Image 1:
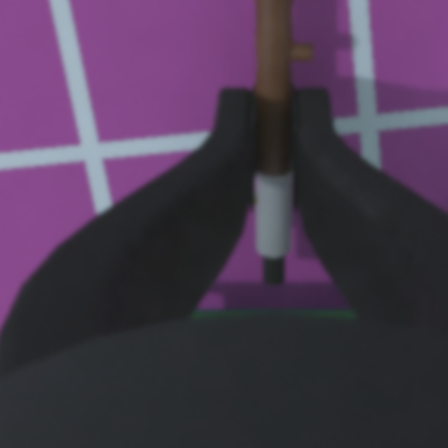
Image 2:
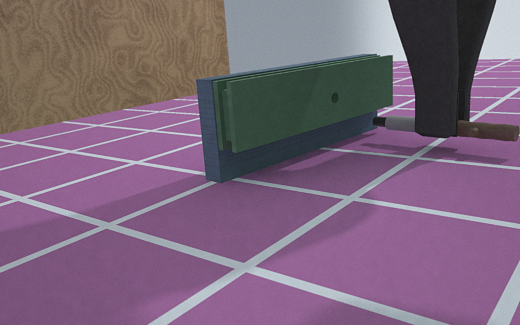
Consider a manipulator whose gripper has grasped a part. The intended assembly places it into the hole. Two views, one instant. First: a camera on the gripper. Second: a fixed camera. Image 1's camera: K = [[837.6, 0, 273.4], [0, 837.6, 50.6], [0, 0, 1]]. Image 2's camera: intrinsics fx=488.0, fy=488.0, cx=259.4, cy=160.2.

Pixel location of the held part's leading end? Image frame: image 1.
(273, 278)
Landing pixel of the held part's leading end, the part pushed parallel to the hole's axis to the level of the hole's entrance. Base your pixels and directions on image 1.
(273, 299)
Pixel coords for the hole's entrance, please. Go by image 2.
(335, 98)
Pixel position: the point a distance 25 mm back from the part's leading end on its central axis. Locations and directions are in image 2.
(423, 125)
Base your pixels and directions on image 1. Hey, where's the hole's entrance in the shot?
(407, 349)
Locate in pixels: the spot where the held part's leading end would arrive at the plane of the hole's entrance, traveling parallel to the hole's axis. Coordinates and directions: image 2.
(365, 120)
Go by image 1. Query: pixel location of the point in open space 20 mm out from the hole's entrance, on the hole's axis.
(413, 260)
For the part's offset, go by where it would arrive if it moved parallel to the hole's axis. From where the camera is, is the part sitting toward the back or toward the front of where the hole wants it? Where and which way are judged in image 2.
back
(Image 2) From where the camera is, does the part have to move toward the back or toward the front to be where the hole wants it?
front
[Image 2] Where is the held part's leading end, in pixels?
(375, 121)
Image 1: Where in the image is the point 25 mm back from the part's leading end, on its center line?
(273, 170)
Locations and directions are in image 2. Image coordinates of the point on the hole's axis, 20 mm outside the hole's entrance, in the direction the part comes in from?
(373, 100)
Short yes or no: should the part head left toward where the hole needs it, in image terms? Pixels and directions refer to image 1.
No
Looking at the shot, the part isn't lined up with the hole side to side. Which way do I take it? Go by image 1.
Right
